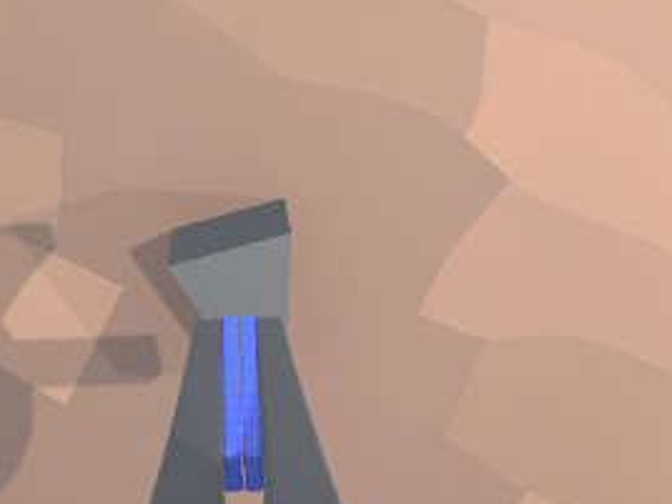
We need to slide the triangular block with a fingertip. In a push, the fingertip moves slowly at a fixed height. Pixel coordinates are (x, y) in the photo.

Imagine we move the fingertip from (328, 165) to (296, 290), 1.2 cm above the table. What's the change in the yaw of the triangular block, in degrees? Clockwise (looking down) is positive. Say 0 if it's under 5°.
0
